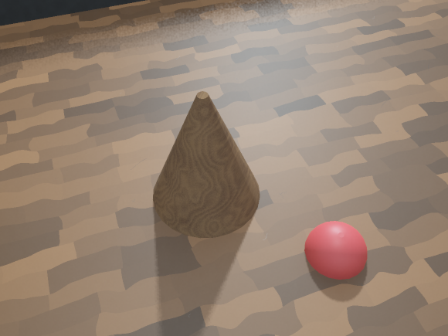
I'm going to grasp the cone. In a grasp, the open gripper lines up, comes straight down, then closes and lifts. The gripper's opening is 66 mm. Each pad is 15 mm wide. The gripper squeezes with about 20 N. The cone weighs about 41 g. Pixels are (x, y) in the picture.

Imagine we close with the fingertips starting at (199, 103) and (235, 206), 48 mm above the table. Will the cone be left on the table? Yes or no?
No
